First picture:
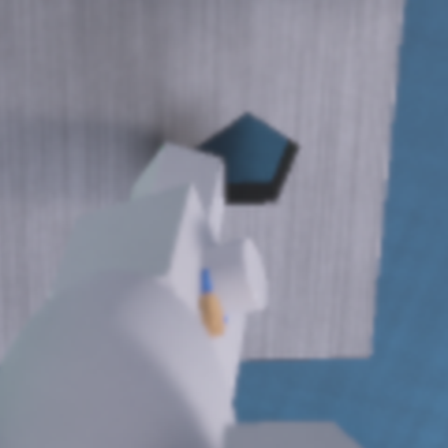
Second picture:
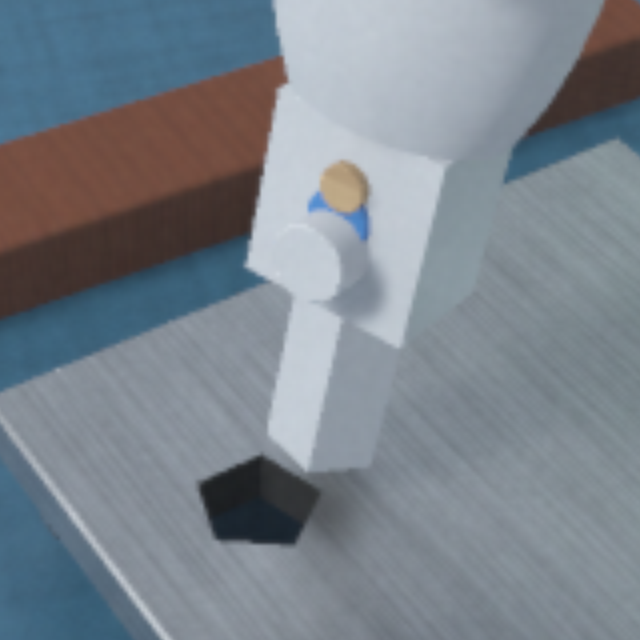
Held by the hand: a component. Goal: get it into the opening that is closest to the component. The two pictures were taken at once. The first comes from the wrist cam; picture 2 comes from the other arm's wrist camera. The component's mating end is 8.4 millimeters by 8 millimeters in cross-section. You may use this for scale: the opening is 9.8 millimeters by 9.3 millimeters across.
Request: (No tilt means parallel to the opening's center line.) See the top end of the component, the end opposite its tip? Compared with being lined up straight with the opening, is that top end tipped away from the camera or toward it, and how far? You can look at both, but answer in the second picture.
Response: Away from the camera, 7.7 degrees.
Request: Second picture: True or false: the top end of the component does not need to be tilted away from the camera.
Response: True
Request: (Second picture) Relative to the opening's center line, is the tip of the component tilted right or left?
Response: Left
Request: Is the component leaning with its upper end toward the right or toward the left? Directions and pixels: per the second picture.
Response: Its upper end is leaning toward the right.
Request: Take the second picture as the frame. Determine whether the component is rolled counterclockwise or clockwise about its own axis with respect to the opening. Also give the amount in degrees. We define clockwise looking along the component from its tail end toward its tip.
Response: 20.9° counterclockwise
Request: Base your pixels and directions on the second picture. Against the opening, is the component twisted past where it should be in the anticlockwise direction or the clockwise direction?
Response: anticlockwise
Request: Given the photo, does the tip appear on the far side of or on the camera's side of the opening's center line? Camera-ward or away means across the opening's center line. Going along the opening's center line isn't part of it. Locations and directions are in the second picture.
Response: Far side
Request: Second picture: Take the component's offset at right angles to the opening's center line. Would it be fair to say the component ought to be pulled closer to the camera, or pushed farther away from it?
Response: pulled
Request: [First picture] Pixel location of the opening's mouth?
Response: [245, 163]
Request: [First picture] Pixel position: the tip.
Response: [183, 183]
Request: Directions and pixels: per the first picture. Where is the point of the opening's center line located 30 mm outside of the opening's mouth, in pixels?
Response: [281, 326]
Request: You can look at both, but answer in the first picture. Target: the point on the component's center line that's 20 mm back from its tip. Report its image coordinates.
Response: [154, 297]
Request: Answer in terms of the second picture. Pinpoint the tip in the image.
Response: [322, 441]
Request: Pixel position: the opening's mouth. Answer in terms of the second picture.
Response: [258, 502]
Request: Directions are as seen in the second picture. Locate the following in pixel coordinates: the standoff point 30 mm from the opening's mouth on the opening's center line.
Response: [271, 200]
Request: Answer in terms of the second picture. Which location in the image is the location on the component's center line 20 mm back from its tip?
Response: [372, 224]
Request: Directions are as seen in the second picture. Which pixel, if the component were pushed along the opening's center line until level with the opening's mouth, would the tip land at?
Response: [320, 472]
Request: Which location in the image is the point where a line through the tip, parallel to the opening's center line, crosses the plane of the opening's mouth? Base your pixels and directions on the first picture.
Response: [180, 167]
